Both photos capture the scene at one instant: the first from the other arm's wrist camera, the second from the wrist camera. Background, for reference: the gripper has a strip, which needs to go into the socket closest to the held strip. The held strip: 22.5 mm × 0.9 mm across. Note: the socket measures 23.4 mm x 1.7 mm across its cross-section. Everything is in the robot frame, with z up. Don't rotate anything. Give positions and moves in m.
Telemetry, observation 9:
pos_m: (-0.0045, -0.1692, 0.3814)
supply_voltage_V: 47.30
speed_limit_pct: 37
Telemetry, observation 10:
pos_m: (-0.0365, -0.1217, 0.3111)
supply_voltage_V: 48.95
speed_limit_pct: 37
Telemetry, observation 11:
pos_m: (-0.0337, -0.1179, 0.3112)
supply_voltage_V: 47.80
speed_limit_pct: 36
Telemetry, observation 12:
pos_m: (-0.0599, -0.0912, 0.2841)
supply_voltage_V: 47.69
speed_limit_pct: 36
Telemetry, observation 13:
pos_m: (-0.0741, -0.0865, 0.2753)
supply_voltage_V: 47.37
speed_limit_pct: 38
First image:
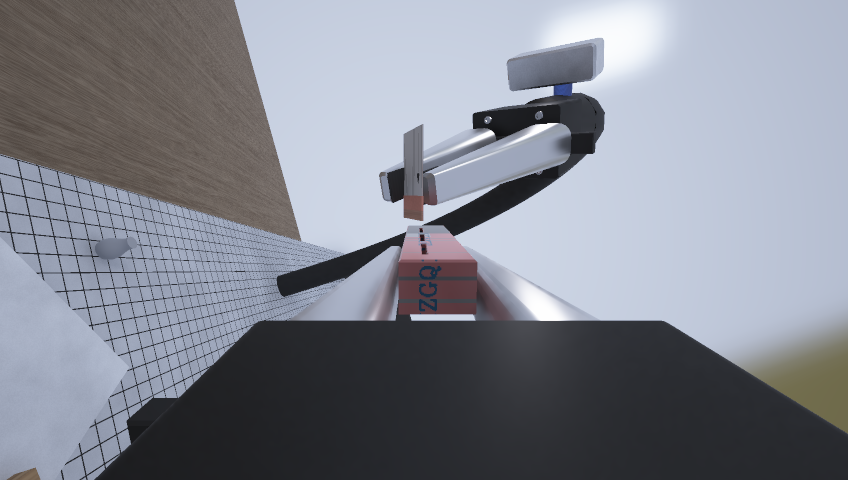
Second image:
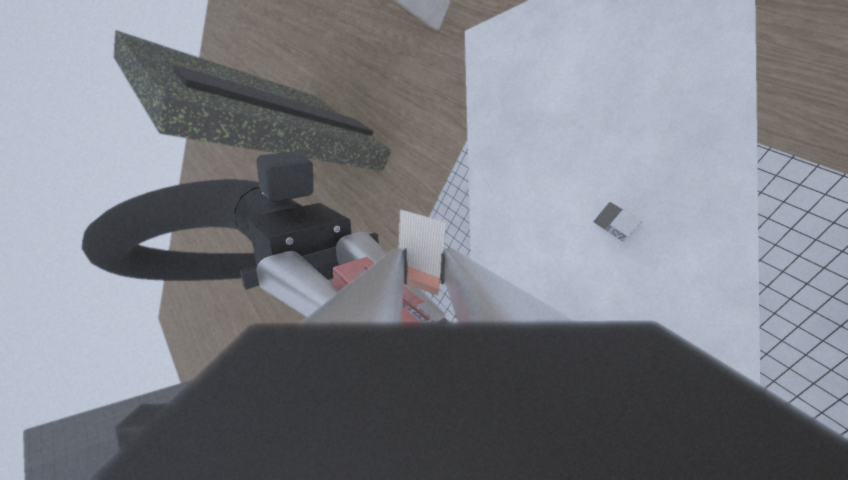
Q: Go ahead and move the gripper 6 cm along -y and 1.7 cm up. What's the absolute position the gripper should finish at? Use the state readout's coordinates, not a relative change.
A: (-0.0741, -0.1465, 0.2923)

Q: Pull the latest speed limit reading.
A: 38%

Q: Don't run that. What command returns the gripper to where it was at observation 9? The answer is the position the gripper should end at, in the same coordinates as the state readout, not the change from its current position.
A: (-0.0045, -0.1692, 0.3814)
